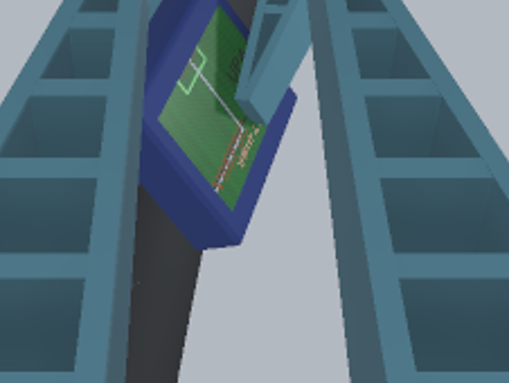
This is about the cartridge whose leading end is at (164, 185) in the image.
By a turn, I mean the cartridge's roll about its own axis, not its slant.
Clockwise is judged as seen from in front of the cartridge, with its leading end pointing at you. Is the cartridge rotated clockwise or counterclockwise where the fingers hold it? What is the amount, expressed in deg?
counterclockwise, 20°
